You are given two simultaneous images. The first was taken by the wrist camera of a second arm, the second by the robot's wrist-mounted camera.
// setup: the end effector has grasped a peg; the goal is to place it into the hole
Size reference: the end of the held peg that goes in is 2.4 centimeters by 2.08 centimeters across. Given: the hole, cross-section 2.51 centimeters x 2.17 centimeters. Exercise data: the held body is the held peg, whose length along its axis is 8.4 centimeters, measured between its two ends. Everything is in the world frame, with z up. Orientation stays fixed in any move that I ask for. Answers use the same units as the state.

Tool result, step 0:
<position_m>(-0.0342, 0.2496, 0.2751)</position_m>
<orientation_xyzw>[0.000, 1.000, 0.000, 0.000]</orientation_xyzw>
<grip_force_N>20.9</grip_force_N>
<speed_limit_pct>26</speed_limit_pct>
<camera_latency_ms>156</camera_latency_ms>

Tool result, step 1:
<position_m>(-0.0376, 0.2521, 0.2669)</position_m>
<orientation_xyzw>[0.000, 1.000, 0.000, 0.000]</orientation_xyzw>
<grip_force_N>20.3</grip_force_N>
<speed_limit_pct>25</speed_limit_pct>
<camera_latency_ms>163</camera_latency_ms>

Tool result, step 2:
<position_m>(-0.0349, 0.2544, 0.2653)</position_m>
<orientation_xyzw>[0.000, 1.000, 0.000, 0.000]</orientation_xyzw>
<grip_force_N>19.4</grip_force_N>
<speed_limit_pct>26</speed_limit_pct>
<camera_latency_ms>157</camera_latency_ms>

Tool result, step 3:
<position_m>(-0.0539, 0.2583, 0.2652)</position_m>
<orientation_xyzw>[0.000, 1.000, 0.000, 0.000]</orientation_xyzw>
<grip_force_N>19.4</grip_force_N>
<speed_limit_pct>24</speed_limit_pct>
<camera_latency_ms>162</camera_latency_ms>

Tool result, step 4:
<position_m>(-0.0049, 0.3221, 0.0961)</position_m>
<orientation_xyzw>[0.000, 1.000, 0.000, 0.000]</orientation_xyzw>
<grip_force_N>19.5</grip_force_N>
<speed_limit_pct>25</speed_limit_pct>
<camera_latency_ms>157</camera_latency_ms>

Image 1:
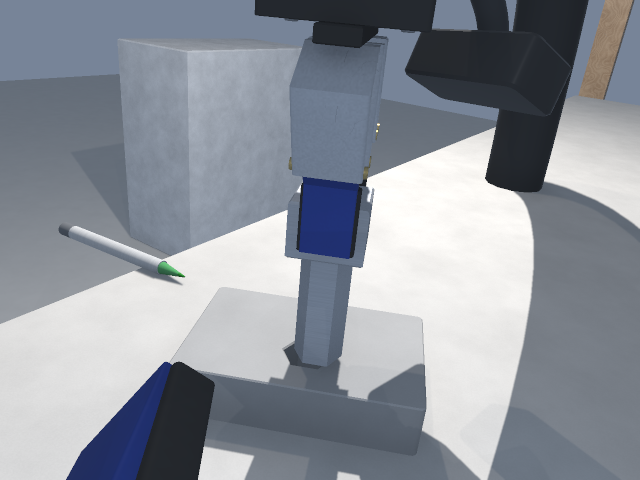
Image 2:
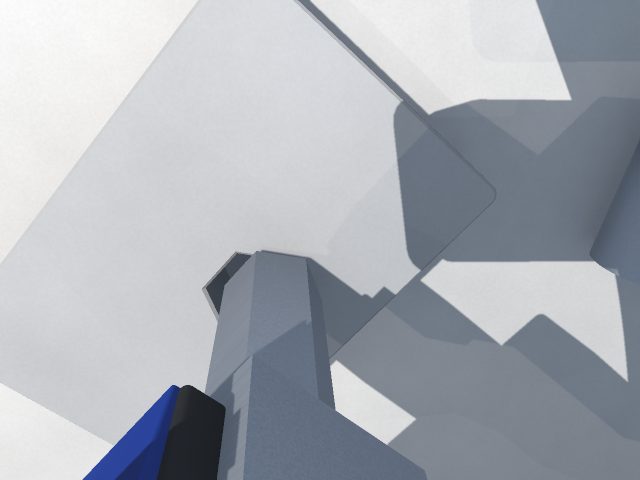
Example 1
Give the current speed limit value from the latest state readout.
25%
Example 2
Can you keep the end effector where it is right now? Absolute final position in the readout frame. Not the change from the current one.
(-0.0049, 0.3221, 0.0961)
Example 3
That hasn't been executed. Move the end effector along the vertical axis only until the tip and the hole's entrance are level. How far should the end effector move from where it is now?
(0.0000, 0.0000, -0.0028)
